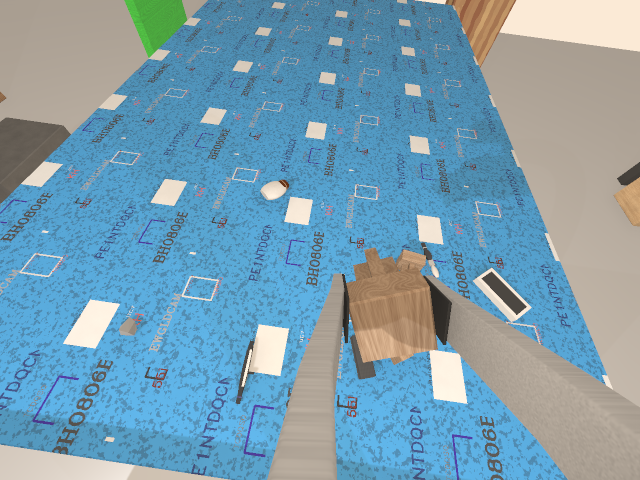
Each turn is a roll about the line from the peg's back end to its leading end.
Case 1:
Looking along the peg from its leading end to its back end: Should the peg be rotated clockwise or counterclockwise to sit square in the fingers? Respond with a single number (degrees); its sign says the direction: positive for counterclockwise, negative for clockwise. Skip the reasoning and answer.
16

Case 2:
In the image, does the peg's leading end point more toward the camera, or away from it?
away
